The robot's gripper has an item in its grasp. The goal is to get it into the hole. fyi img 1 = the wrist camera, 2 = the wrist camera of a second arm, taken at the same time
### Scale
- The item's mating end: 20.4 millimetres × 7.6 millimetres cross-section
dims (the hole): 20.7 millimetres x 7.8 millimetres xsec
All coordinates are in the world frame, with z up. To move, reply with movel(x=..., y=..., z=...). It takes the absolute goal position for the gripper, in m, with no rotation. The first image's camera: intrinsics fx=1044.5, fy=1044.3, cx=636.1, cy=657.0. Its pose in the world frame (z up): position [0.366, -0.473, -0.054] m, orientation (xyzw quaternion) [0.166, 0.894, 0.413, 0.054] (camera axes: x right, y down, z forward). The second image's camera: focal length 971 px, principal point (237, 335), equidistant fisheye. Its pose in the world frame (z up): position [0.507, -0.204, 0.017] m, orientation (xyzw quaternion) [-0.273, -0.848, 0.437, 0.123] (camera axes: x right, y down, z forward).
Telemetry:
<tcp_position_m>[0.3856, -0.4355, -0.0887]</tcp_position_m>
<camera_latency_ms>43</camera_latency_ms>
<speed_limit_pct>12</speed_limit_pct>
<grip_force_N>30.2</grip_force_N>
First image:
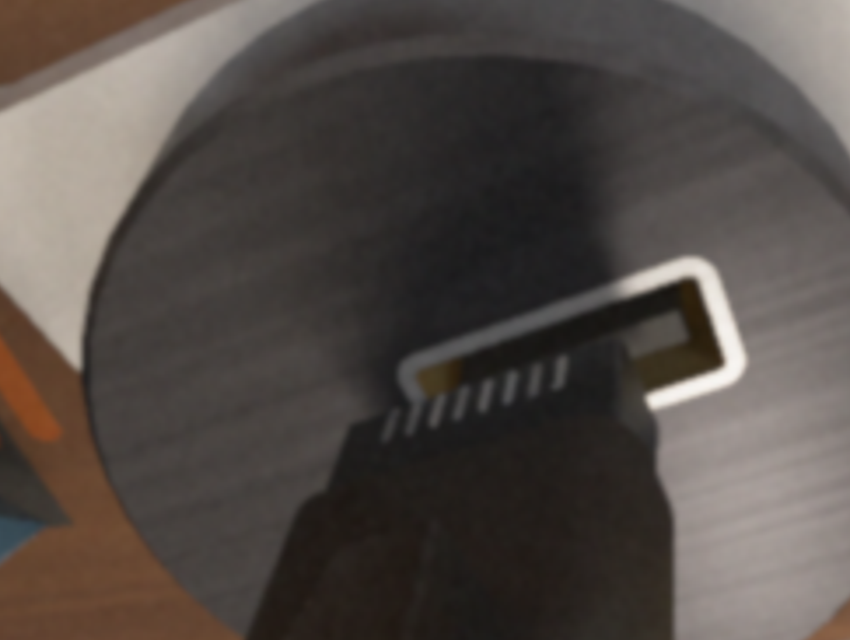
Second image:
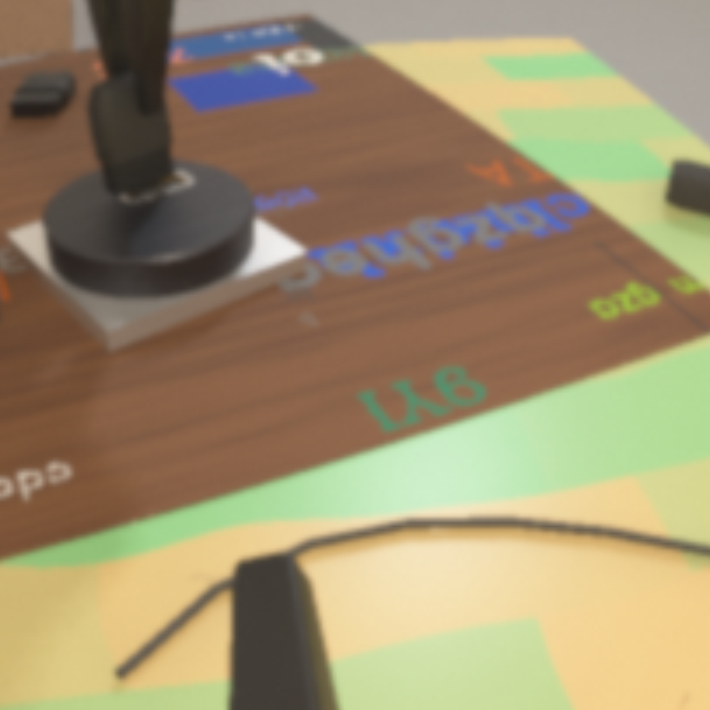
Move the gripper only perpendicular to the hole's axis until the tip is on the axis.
movel(x=0.3803, y=-0.4359, z=-0.0887)

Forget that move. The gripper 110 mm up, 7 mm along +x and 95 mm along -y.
movel(x=0.3926, y=-0.5305, z=0.0213)
